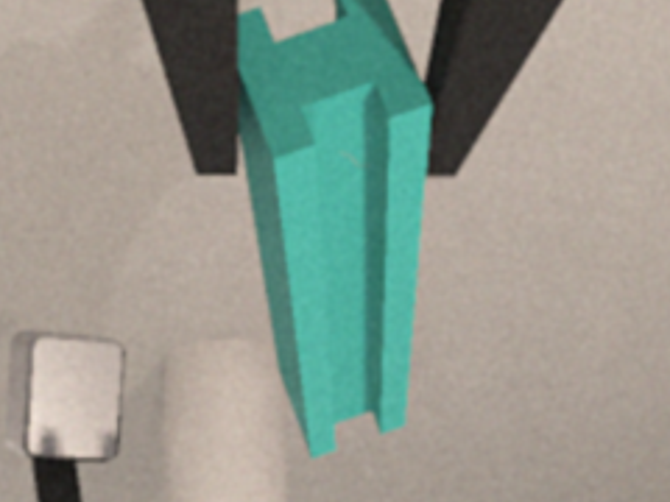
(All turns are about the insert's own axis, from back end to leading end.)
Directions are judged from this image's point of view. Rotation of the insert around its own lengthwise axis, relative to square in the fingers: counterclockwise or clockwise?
counterclockwise
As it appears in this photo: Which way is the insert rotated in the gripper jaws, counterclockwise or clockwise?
counterclockwise
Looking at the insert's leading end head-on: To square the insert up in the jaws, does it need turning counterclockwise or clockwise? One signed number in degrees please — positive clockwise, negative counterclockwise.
-18.7
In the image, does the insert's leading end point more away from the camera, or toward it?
away
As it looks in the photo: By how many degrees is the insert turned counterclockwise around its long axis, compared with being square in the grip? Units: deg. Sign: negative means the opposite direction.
18.7
